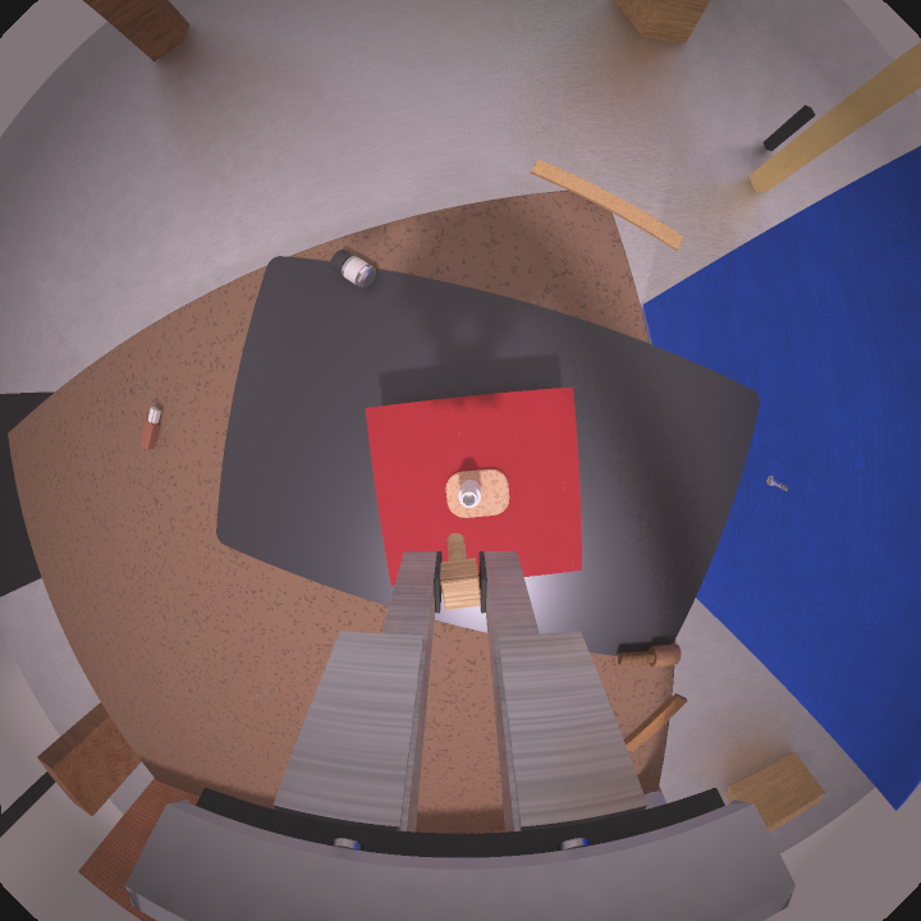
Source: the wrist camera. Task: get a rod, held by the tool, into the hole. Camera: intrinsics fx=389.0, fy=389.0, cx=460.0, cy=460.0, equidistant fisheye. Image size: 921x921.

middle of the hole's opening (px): (469, 500)
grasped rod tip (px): (455, 540)
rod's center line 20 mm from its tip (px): (458, 566)
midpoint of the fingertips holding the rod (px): (460, 567)
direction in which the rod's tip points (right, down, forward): [-0.07, -0.33, 0.94]

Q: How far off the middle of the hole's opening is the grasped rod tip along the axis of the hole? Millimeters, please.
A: Hard to tell from nearly end-on: probably 58 to 83 mm. A side view would settle it.
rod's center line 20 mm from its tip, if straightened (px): (452, 557)
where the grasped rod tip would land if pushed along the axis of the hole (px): (463, 500)

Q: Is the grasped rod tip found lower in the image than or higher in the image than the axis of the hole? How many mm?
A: 0 mm

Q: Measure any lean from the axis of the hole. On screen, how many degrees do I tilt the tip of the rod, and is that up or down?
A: 11°, down

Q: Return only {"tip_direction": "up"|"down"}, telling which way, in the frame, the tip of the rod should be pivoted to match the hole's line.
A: {"tip_direction": "down"}

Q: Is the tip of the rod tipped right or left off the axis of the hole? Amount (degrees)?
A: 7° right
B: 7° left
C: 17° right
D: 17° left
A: B
